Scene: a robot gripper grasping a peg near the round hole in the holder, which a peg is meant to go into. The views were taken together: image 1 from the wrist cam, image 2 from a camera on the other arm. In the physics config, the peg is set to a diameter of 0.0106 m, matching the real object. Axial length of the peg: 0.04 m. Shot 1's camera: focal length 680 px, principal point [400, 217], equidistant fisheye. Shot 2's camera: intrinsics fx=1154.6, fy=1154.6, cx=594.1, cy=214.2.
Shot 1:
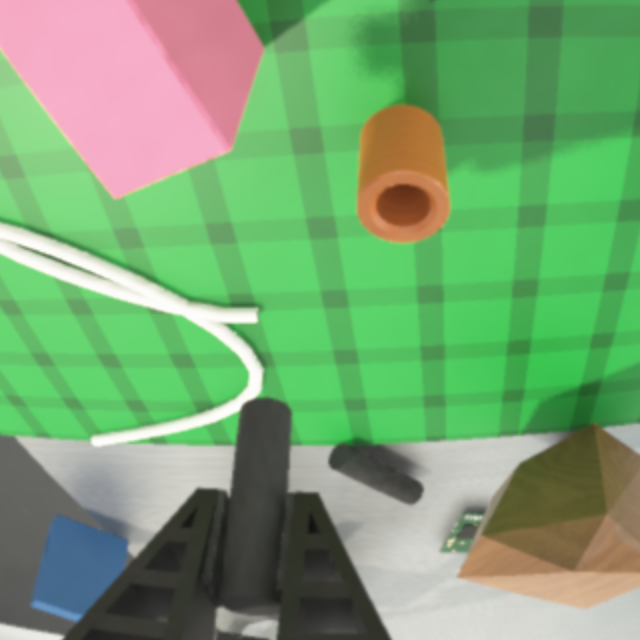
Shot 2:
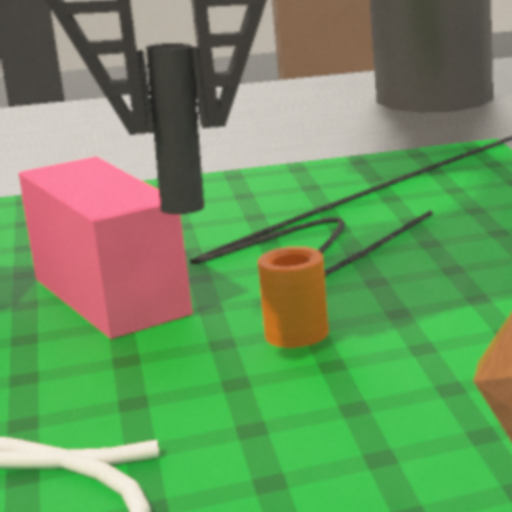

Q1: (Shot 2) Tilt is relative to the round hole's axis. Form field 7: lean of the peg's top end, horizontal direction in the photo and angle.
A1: Right, 2°
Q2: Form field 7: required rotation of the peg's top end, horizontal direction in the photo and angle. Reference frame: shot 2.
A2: Left, 2°
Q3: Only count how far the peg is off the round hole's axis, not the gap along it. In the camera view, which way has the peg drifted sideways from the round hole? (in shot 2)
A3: To the left
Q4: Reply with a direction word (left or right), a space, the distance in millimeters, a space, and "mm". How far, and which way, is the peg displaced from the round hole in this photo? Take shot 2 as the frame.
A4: left 25.9 mm
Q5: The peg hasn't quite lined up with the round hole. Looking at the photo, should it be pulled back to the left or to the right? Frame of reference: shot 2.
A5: It should be pulled back to the right.
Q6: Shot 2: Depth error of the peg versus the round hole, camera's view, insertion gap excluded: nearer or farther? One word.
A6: nearer
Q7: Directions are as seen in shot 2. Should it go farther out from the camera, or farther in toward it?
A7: Farther out from the camera, 29.6 mm.
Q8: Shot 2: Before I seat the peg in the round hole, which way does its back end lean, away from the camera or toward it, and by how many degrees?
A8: Away from the camera, by 2 degrees.
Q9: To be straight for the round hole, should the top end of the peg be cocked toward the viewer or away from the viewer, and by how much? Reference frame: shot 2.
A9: Toward the viewer, 2°
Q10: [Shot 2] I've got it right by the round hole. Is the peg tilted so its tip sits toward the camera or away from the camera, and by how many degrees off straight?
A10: Tip toward the camera, 2°
